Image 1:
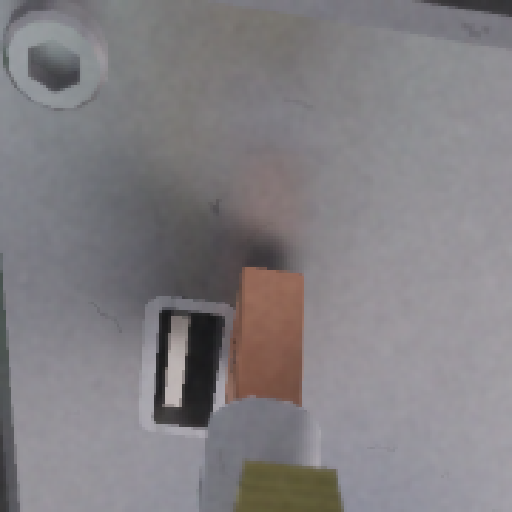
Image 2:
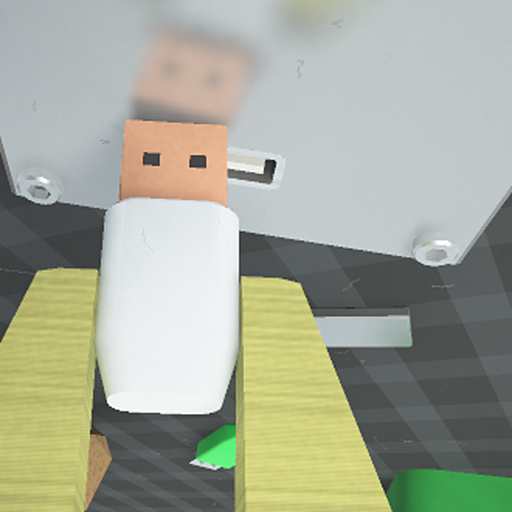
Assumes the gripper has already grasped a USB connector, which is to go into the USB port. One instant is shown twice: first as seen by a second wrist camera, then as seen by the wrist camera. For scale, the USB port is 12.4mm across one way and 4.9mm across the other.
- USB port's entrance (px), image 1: (187, 371)
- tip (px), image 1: (263, 325)
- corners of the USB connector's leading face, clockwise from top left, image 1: (242, 263), (305, 271), (282, 379), (225, 372)
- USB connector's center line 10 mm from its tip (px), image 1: (258, 435)
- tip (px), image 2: (175, 134)
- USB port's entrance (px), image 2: (226, 165)
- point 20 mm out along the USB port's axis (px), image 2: (203, 302)
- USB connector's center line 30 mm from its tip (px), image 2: (166, 365)
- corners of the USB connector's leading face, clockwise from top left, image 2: (124, 118), (227, 123), (224, 149), (126, 143)
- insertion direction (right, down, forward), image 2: [0.15, -0.90, 0.42]
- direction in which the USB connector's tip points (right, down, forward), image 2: [0.02, -0.91, 0.41]
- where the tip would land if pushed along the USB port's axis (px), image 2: (177, 128)
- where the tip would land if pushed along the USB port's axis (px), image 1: (263, 316)

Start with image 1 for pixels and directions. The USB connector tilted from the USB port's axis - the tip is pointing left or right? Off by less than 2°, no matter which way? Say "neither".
neither

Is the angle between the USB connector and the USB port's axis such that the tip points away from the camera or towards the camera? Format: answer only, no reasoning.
towards

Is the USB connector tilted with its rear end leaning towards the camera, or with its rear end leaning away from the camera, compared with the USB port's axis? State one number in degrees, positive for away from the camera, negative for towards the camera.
+7

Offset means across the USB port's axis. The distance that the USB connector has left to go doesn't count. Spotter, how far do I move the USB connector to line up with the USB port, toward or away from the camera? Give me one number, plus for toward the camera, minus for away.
-6 mm

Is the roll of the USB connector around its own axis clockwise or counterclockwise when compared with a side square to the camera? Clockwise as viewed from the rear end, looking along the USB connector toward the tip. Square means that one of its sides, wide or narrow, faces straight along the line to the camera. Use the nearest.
clockwise

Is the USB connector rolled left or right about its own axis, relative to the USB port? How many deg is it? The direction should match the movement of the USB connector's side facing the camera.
0°

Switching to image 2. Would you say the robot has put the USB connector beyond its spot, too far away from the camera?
No

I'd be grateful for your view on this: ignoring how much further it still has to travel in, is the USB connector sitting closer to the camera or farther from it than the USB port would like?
closer
